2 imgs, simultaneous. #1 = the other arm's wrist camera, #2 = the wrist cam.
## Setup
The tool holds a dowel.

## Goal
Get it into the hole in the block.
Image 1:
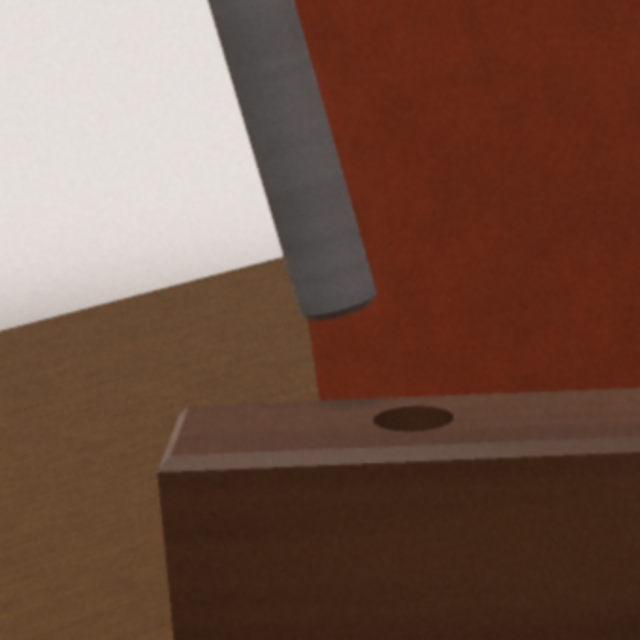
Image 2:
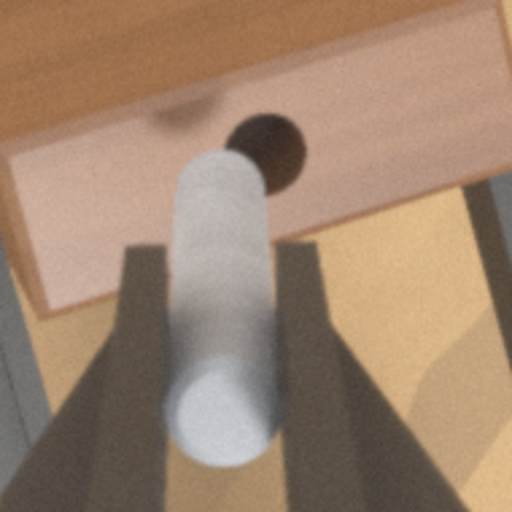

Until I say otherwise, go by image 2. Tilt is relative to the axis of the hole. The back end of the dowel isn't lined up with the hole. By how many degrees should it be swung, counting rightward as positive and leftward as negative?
+13°

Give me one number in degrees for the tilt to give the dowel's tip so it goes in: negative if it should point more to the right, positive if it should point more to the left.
+13°

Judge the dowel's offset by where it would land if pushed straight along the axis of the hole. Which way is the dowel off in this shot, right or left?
It's off to the left.
